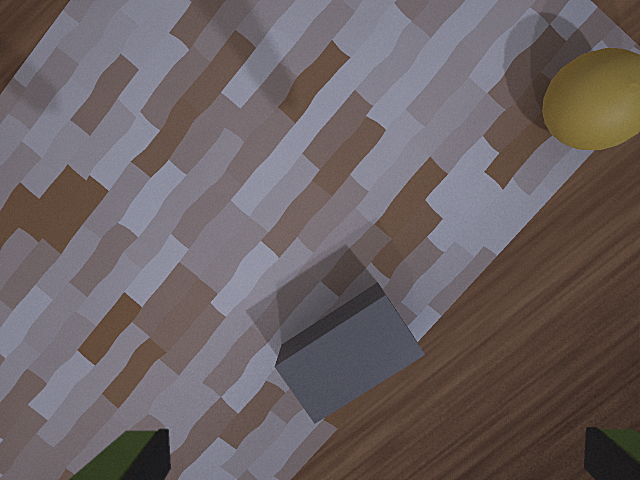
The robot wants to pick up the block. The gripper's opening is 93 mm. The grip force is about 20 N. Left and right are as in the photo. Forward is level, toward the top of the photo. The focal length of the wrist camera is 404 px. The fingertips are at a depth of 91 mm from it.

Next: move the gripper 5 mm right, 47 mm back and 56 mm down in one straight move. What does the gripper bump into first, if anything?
Nothing

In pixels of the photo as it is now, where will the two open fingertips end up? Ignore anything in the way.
(244, 474) and (492, 473)

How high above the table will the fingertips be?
77 mm

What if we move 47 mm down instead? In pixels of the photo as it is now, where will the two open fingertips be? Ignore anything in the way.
(223, 364) and (496, 362)

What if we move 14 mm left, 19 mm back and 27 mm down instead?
(160, 451) and (472, 450)

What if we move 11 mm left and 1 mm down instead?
(124, 445) and (531, 444)

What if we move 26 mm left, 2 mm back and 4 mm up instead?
(47, 465) and (471, 464)

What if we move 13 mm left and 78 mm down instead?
(211, 334) and (433, 332)
